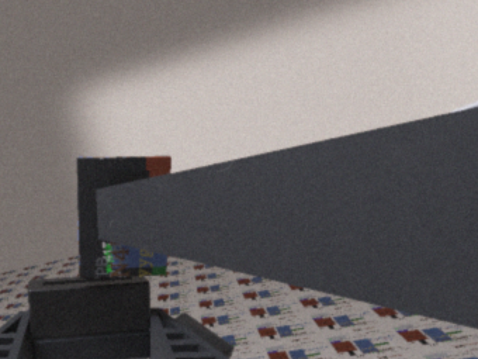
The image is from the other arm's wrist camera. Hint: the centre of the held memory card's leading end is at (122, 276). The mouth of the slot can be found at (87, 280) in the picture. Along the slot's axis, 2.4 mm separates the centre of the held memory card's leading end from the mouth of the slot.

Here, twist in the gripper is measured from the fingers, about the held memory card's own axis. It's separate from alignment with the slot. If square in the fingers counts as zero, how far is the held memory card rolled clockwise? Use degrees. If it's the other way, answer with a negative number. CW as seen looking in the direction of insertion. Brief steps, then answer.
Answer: Across its leading end, its midline runs from (79, 278) to (165, 274)
Square in the fingers, that would run from (83, 270) to (165, 281)
So it's rolled about 30° counterclockwise
Final answer: -30

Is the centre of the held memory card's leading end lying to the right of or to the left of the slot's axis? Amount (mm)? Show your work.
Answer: Leading end at (122, 276), slot at (87, 280)
Gap along the axis ≈ 2.4 mm
Pushed straight in, it lands at (122, 284)
Its miss has a component of 35.2 px right
Scale that way ≈ 3.54 px/mm
Offset = 35.2 / 3.54 = 9.9 mm
Final answer: 9.9 mm right

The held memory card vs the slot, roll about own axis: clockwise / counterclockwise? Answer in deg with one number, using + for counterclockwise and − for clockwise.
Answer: -1

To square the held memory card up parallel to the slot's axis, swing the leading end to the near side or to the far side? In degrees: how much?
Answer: 6 degrees to the near side

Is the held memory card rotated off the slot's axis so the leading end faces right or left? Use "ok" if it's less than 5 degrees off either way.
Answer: ok

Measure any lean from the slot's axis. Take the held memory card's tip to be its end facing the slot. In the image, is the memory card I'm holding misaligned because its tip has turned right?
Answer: No

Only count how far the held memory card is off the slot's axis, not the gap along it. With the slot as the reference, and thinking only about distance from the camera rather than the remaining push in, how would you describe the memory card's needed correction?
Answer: Further from the camera

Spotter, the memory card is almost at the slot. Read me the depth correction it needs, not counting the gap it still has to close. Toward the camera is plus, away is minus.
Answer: -5.6 mm

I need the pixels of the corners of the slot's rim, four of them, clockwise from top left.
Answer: (42, 282), (130, 276), (133, 279), (42, 285)

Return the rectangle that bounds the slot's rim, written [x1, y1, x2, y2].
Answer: [42, 276, 133, 285]

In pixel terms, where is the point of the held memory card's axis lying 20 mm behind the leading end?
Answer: (123, 203)

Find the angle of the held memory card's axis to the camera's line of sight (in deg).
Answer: 70

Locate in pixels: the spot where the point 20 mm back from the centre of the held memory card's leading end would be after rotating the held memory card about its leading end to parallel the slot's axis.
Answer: (120, 202)
